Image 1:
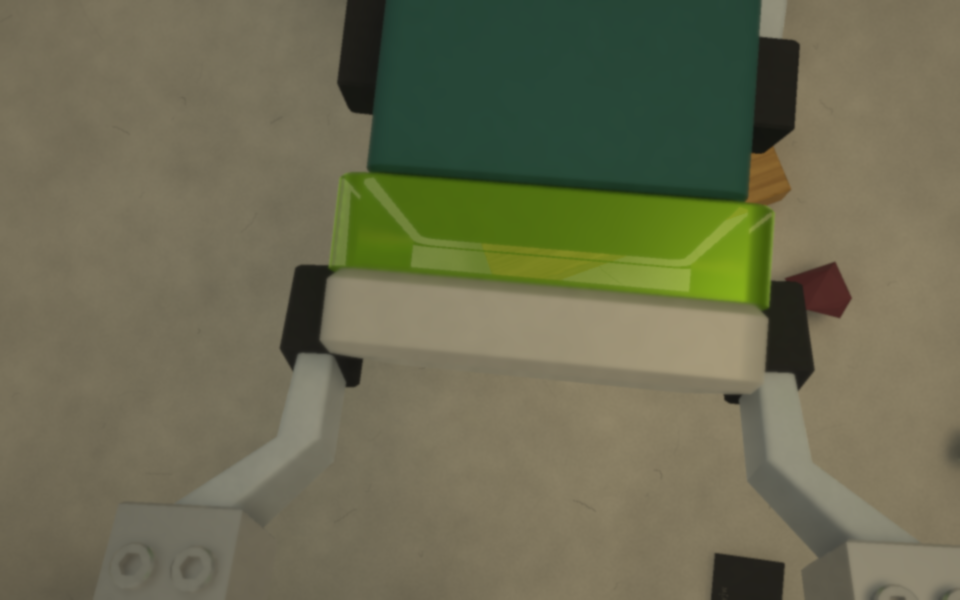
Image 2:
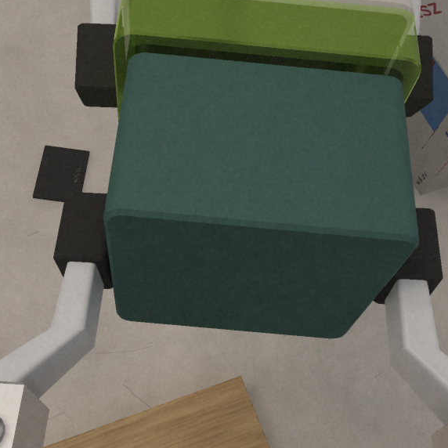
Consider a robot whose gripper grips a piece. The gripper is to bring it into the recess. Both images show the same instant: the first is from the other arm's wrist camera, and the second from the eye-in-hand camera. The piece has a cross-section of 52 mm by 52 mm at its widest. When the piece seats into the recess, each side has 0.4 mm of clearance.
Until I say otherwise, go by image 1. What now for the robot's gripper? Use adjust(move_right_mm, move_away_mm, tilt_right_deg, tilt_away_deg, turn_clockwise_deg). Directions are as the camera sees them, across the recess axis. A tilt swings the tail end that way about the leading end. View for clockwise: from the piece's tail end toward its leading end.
adjust(0.0, 0.2, 0, 0, 0)
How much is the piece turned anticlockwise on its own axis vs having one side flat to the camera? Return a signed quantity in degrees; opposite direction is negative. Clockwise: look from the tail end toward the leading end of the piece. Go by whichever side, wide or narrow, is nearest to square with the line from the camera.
-1
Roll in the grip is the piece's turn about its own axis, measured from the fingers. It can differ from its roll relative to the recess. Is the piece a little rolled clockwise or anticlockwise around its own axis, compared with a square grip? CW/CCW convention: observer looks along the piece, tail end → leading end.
clockwise
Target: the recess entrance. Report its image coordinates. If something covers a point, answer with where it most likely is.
[551, 229]
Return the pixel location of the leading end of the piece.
[551, 222]
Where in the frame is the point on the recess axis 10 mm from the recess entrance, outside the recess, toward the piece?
[556, 170]
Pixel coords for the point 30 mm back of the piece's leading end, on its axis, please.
[568, 47]
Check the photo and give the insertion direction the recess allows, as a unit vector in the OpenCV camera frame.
[-0.10, 0.99, -0.10]
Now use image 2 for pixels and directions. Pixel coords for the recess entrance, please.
[249, 138]
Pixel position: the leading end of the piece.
[249, 142]
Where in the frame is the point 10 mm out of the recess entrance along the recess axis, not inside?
[248, 177]
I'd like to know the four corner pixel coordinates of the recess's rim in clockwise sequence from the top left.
[126, 42], [409, 69], [338, 208], [133, 189]
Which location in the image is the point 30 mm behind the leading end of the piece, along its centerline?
[245, 266]
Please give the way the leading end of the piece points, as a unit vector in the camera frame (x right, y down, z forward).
[0.07, -0.87, 0.48]
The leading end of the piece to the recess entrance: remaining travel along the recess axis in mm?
1.1 mm
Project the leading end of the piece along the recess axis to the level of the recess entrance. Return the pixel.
[249, 138]
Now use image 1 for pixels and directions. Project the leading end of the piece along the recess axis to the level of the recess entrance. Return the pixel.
[551, 229]
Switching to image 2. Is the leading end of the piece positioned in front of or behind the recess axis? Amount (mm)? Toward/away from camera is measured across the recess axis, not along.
in front, 0.2 mm
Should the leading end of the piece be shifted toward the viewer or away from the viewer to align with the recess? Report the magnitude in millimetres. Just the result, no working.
away, 0.2 mm
